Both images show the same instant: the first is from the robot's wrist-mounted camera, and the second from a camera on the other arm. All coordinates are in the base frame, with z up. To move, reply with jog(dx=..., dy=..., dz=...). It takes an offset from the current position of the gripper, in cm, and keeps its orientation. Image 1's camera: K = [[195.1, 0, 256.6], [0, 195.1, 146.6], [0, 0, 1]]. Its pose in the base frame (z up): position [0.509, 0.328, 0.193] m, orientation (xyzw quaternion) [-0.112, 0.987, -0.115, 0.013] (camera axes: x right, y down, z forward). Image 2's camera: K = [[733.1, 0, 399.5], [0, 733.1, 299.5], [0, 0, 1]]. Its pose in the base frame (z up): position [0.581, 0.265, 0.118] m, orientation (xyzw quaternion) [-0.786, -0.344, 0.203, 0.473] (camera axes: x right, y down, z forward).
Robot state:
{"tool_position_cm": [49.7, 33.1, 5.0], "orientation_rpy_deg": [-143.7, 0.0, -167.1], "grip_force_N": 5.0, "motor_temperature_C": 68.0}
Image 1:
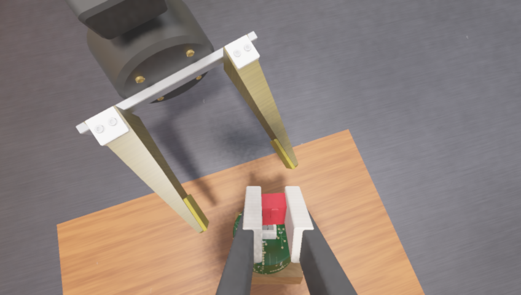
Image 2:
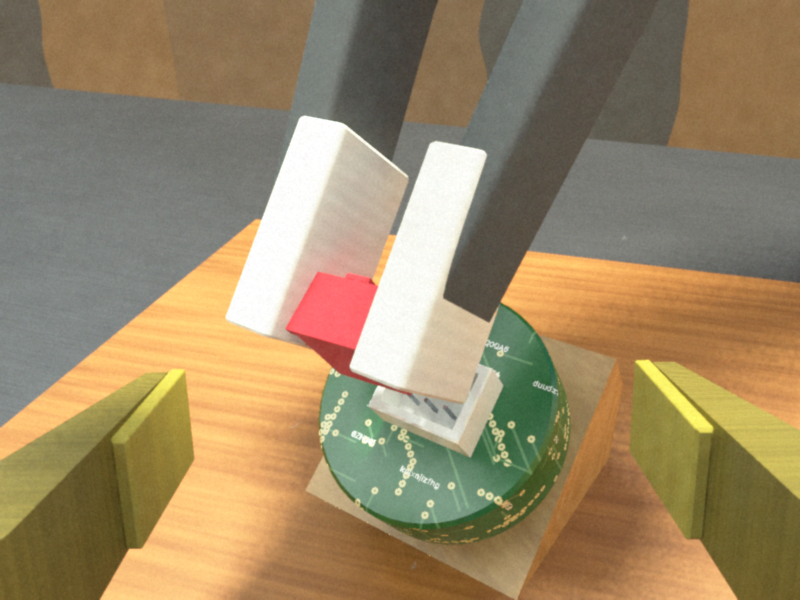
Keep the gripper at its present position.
jog(dx=0.0, dy=0.0, dz=0.0)
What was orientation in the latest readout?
[-143.7, 0.0, -167.1]
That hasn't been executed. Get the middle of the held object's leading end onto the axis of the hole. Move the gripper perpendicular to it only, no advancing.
jog(dx=0.7, dy=0.1, dz=0.0)
